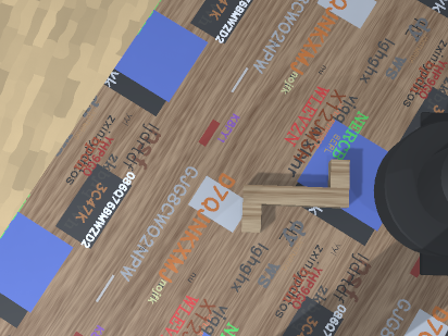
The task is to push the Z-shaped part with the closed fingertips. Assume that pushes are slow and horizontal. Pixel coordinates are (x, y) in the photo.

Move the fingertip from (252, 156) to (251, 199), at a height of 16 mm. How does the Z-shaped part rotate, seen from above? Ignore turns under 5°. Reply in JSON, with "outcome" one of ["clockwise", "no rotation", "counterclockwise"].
{"outcome": "counterclockwise"}
